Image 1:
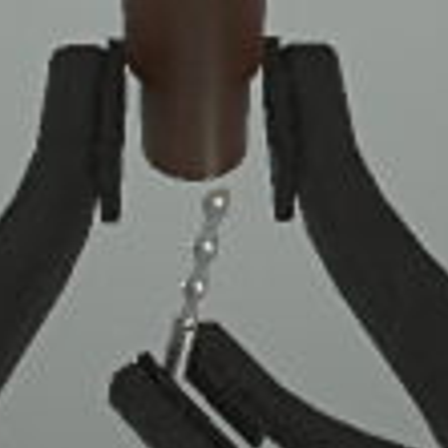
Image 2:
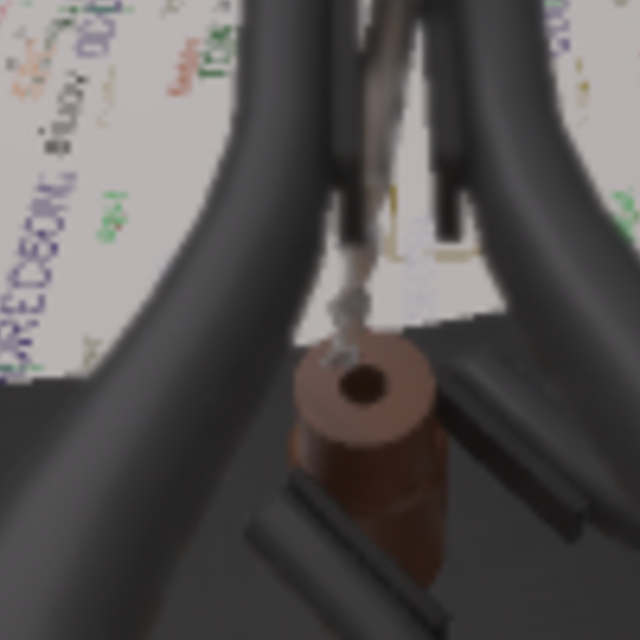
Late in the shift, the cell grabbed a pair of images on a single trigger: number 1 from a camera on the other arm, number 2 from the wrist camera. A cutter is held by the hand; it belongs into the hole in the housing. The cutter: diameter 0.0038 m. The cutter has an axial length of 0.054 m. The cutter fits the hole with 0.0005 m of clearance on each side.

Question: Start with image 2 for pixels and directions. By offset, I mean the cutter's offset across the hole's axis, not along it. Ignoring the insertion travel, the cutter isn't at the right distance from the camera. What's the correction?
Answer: Move it farther from the camera.

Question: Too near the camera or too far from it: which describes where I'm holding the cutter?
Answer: Too near the camera.

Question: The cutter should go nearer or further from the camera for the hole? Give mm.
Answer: Further, 2.2 mm.

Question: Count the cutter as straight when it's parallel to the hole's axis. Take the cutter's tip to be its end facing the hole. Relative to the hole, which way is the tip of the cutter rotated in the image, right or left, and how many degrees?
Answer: Left, 7 degrees

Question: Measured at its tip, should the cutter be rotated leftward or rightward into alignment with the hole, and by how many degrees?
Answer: Rightward, 7°

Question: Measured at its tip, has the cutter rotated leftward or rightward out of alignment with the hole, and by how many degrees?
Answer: Leftward, 7°

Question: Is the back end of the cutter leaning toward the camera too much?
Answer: No

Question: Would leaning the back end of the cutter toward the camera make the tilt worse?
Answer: No

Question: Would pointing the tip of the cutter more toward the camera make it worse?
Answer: Yes

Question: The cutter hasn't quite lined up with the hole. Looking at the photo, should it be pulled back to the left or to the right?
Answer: It should be pulled back to the right.

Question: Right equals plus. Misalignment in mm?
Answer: -2.1 mm

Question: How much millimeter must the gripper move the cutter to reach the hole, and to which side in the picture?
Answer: 2.1 mm to the right
